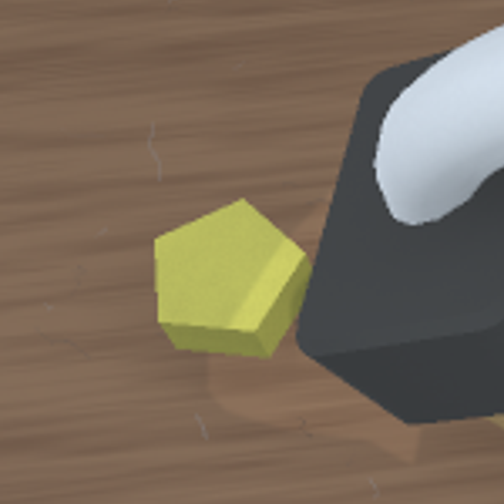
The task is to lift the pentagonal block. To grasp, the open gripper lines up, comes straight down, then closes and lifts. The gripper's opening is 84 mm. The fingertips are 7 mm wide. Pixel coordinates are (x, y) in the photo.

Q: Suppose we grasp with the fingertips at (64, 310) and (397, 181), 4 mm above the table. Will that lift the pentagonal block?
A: Yes.
